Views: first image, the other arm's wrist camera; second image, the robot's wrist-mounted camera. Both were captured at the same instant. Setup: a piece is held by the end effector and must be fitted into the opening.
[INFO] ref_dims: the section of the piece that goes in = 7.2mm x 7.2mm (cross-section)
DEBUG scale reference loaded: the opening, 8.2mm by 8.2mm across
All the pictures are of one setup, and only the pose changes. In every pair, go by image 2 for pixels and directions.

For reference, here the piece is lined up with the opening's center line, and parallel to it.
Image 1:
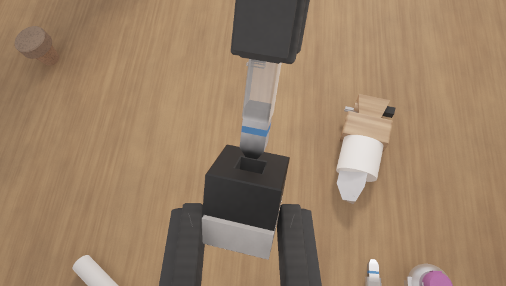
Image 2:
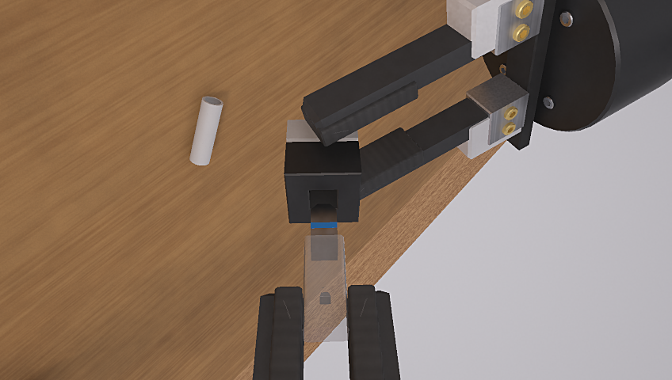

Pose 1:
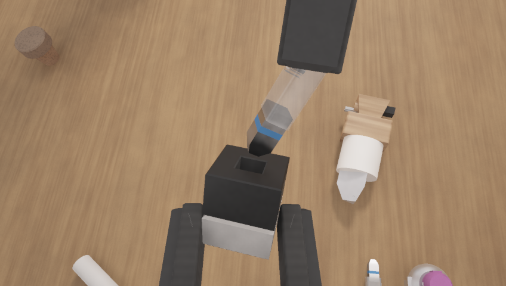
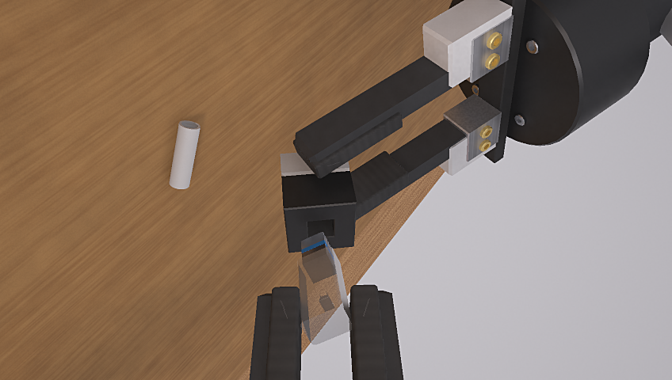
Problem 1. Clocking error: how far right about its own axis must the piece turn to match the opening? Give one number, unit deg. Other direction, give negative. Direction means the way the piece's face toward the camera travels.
21.4
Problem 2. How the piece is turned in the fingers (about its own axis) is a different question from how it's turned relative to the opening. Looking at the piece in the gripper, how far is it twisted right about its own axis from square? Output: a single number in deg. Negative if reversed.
-23.2
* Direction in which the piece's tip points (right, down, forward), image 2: [-0.10, -0.40, 0.91]

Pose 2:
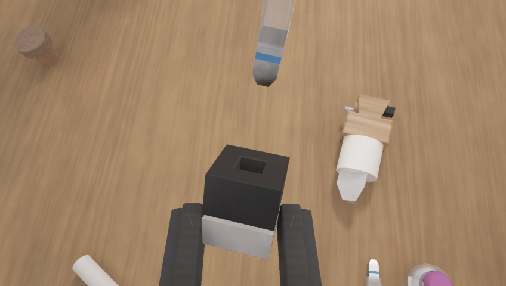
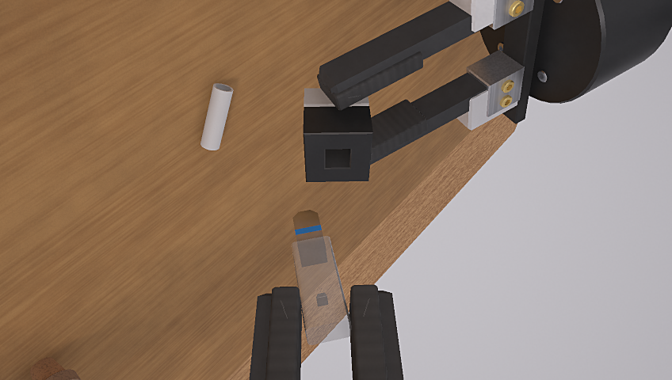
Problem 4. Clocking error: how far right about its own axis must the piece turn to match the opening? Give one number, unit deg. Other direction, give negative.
4.1
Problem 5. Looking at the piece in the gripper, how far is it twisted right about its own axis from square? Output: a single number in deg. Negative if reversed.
-4.5
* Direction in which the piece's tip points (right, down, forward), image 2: [-0.19, -0.66, 0.73]
